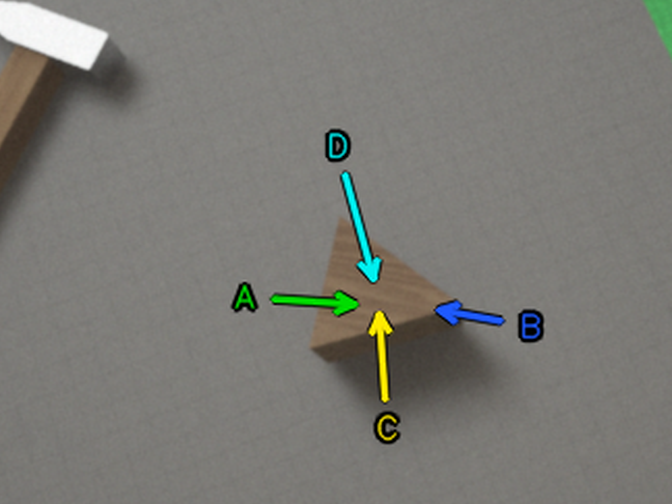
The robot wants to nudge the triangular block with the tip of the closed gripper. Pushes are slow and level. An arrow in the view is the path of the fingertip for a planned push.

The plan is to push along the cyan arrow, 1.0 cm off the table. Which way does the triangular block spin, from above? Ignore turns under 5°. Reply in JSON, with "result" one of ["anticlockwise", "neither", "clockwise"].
{"result": "anticlockwise"}
